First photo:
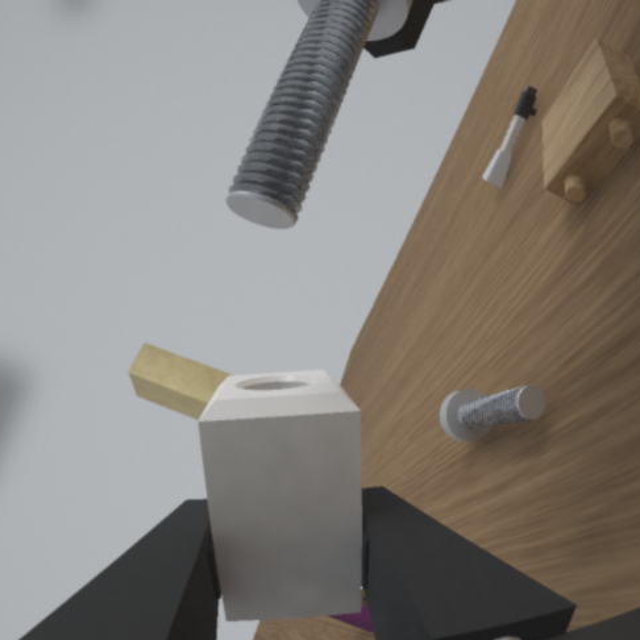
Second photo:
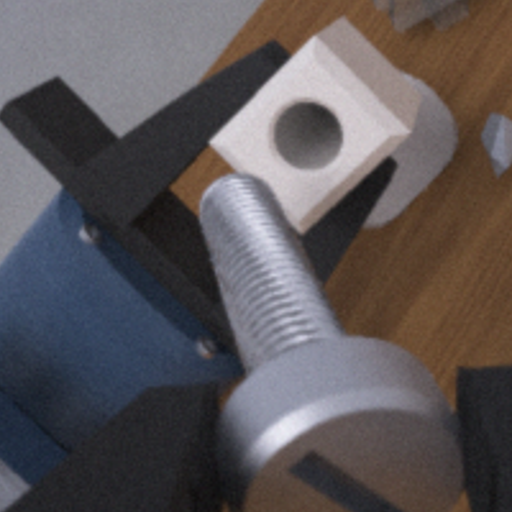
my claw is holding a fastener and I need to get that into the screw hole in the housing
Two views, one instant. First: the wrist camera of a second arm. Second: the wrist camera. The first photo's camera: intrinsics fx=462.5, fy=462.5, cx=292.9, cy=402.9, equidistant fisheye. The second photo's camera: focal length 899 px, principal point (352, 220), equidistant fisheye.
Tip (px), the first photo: (259, 213)
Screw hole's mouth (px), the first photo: (275, 382)
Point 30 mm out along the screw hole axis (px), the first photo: (264, 208)
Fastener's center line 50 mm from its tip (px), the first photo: (347, 8)
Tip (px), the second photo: (238, 208)
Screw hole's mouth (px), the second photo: (307, 137)
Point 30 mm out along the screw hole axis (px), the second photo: (270, 185)
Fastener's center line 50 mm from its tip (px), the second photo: (324, 421)
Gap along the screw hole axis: 28 mm
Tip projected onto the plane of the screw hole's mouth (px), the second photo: (276, 160)
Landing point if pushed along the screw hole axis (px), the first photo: (270, 390)
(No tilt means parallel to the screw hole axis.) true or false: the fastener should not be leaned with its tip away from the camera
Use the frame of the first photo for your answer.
false
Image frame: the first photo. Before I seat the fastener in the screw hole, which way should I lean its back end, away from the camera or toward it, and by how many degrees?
Toward the camera, by 11.1 degrees.
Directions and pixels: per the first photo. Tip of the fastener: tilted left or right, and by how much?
Left by 22.2°
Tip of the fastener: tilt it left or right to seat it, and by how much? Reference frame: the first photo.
Right by 22.2°
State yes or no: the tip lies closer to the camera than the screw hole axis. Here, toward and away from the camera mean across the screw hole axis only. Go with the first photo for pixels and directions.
Yes
